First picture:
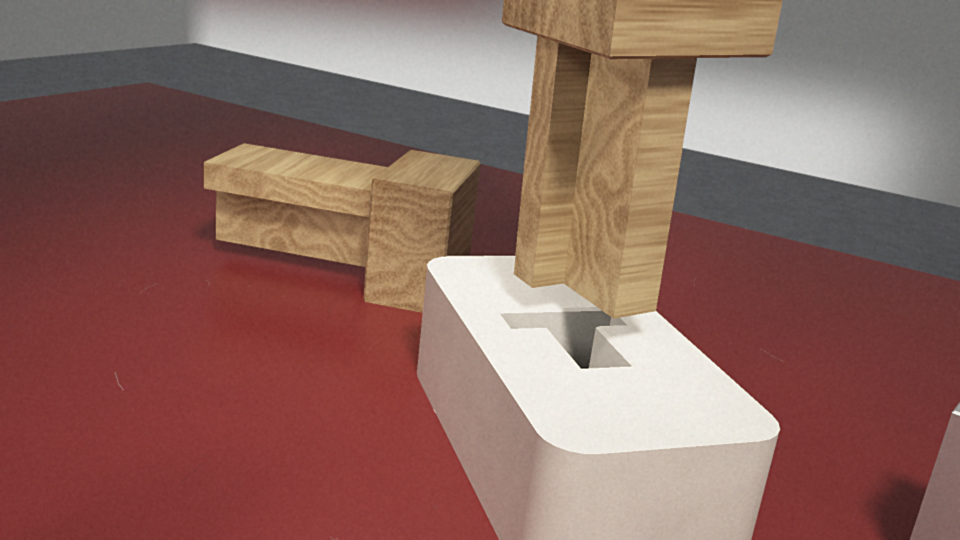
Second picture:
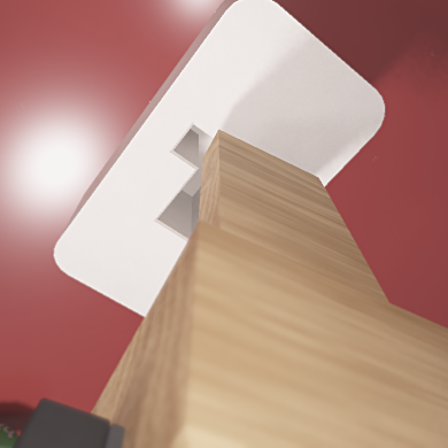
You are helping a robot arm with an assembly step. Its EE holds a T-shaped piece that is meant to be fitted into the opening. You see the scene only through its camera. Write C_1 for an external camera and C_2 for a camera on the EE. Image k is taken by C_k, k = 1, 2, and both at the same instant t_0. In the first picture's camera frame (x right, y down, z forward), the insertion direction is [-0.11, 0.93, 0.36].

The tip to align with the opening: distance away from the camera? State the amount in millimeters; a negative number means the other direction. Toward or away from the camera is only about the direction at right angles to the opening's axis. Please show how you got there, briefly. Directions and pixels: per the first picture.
The first picture: tip at (597,290), opening at (581,335)
The second picture: tip at (242,199), opening at (204,195)
Let g be the gap along the axis, d the offset away from the first picture's camera, and s the offset to the right in the first picture
s ≈ 2.8 mm
In the first picture it looks 16.2 mm out along the axis: 0.91 g + 0.41 d = 16.2
In the second picture it looks 14.4 mm across the axis (right is positive): 0.91 d + 0.41 s = 14.4
Solving: g = 11.2 mm, d = 14.6 mm
=> -14.6

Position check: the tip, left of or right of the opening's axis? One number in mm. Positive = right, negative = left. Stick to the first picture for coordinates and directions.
2.8

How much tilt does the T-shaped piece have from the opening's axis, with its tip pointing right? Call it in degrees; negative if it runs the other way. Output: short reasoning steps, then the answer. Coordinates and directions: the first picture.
Tip at (597,290)
50 mm back along its center line: (617,145)
If it were straight, that would be at (621,145)
The difference has a component of 4.4 px left
At about 3.18 px/mm, that's 4.4 / 3.18 = 1.4 mm
Its back end leans asin(1.4 / 50) = 2° that way, so its tip points right
=> 2

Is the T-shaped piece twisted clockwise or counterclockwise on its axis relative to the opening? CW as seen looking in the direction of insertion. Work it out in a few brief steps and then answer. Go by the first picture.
Across its tip, its midline runs from (545,297) to (646,282)
Matched to the opening, that would run from (540,293) to (653,287)
So it's rolled about 11° counterclockwise
=> Counterclockwise

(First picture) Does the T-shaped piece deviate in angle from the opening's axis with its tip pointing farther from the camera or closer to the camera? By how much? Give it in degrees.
1° farther

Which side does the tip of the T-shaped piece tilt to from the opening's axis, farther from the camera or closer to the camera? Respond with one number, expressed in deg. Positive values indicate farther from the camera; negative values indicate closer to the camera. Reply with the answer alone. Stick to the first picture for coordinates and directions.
1
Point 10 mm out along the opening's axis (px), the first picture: (586,308)
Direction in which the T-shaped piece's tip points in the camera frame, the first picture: [-0.08, 0.92, 0.38]
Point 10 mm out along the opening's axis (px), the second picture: (204,207)
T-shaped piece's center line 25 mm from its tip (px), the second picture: (247,234)
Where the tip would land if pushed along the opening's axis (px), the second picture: (239,186)
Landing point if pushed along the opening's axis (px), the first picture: (592,320)

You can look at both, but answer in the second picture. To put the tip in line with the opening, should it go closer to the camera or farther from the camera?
Farther

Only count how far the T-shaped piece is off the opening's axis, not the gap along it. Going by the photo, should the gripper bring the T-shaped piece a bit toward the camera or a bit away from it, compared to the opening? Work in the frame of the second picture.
A bit away from the camera, 2.1 mm.

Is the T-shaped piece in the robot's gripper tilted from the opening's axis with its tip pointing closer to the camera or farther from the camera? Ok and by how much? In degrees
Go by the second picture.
1° farther

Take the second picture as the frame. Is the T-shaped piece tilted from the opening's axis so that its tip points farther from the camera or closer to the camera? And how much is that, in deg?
1° farther
